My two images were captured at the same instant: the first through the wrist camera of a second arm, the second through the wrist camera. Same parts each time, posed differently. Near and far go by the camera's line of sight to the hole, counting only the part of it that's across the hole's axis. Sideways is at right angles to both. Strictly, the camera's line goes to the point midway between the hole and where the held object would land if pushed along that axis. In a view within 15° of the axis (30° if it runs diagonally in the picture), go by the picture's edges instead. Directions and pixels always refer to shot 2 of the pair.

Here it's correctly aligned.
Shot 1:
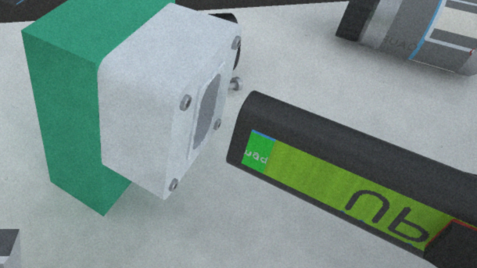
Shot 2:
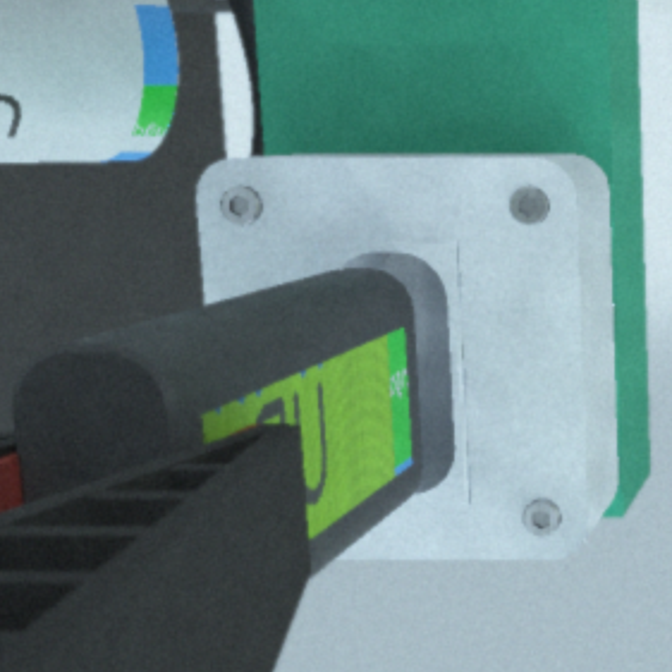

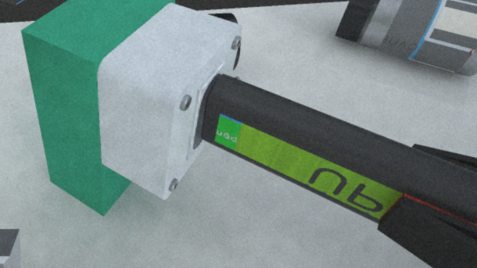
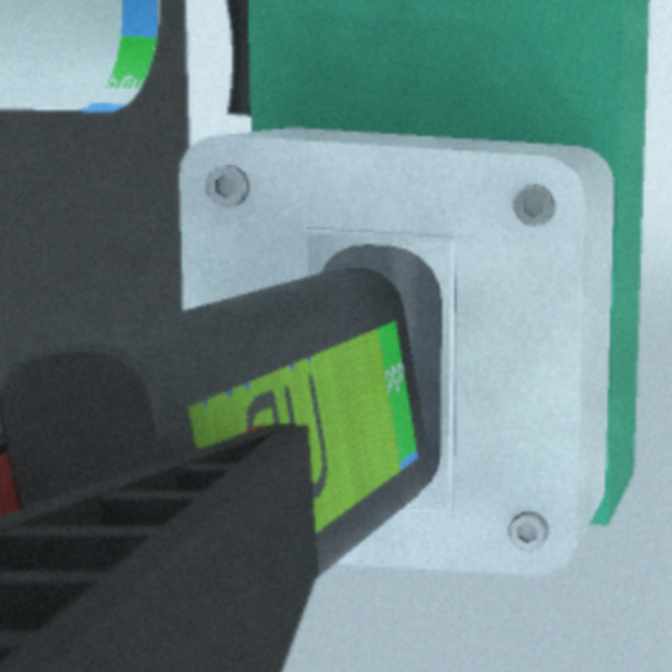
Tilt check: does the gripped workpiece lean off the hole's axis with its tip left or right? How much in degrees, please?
Right, 1.1 deg
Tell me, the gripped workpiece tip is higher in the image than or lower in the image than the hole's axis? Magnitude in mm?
Lower, 1.6 mm
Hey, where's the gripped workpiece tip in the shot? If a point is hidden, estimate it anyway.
x=365, y=389
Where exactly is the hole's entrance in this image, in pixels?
x=379, y=374
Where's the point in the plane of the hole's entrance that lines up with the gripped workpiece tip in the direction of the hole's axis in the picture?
x=366, y=388

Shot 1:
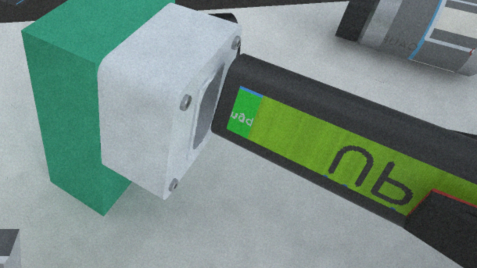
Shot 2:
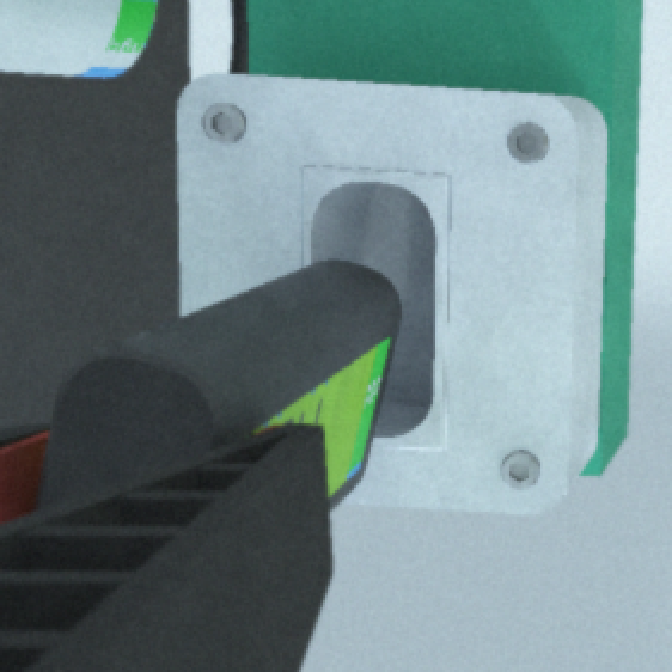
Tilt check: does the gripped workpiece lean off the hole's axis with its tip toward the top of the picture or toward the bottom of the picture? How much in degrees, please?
Up, 2.0 deg
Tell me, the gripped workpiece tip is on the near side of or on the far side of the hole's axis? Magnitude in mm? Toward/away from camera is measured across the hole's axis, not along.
Far side, 7.0 mm
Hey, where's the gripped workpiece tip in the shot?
x=331, y=380
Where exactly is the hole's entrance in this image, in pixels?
x=373, y=311
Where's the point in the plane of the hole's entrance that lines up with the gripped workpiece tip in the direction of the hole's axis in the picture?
x=340, y=375

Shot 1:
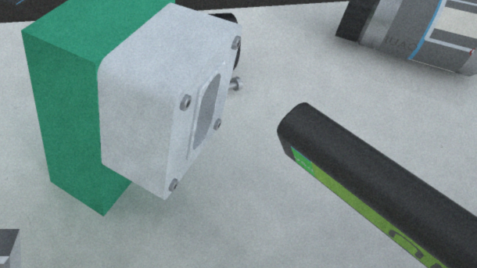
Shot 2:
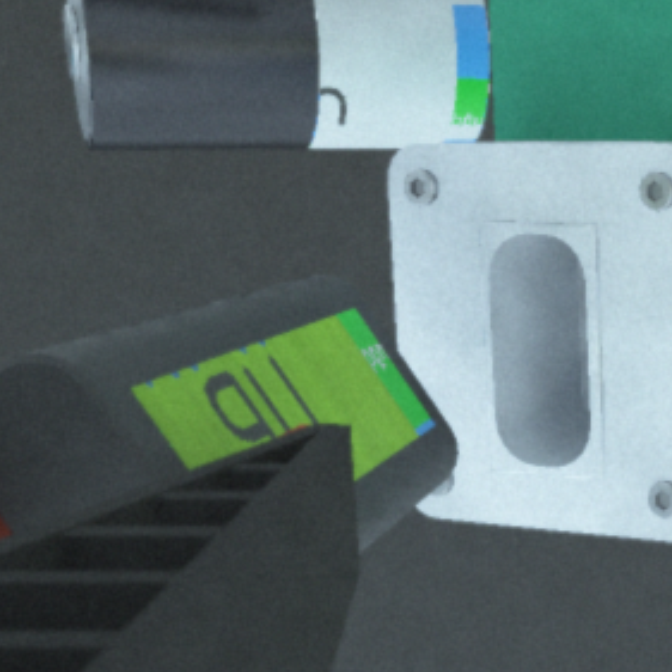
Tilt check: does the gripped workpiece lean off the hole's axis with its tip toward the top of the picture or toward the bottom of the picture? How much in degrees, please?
Up, 4.9 deg
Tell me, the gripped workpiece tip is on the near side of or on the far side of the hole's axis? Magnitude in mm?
Far side, 7.6 mm
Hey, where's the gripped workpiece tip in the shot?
x=363, y=389
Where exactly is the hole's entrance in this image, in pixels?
x=539, y=351
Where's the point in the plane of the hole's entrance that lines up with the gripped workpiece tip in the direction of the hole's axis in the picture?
x=489, y=360

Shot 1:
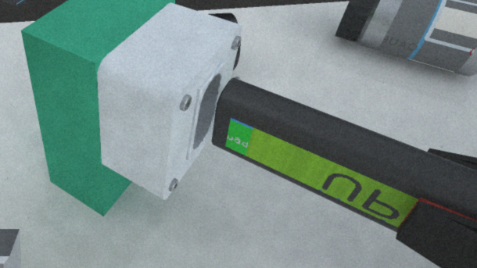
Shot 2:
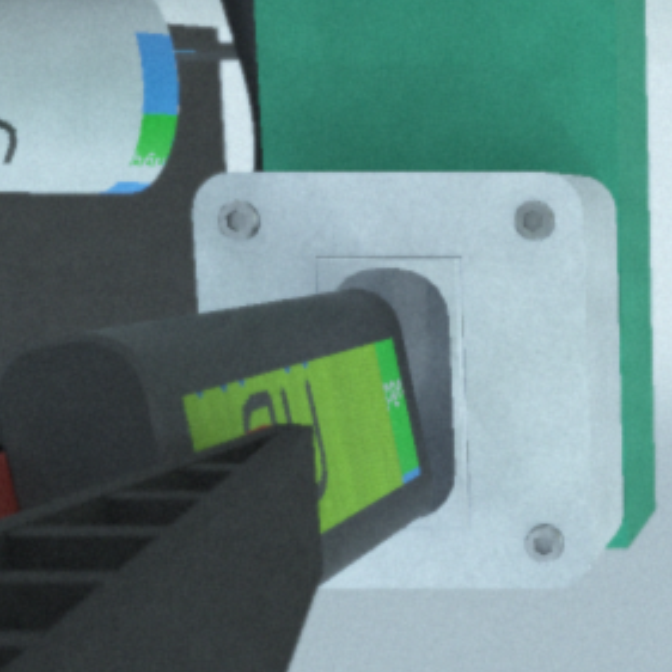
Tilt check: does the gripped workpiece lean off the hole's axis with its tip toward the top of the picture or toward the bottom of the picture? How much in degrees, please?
0.0 deg
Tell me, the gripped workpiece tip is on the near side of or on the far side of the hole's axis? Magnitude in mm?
Far side, 2.2 mm
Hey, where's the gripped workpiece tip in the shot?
x=365, y=410
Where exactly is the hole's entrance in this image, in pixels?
x=391, y=395
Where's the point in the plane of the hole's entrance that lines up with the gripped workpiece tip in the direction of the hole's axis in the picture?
x=375, y=405

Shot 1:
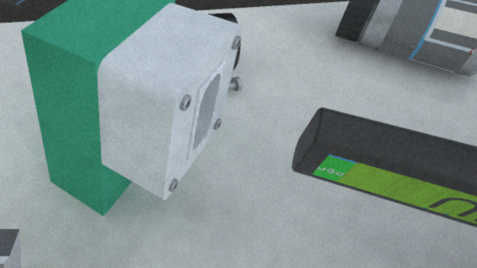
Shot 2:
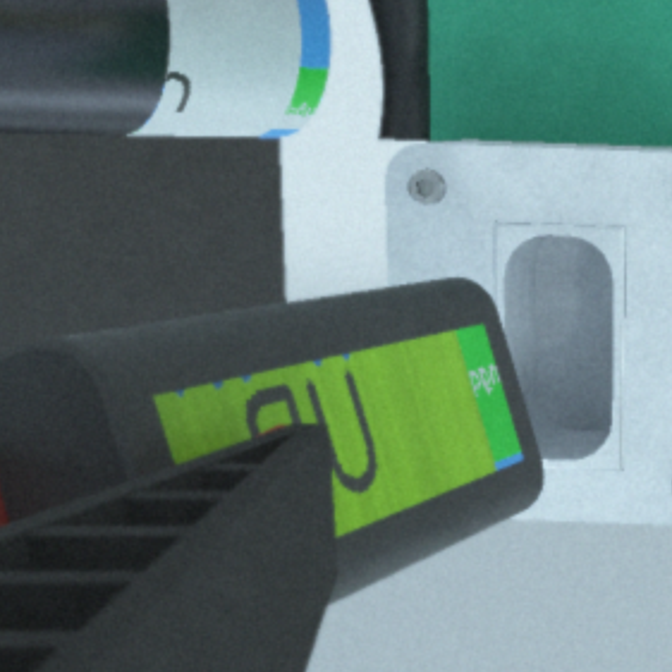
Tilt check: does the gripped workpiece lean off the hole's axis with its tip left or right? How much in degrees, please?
Right, 12.7 deg
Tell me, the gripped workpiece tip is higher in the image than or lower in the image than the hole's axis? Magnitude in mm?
Lower, 1.6 mm
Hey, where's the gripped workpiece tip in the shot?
x=474, y=398
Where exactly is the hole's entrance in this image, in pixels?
x=558, y=349
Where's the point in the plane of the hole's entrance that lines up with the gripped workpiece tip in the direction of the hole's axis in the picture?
x=526, y=361
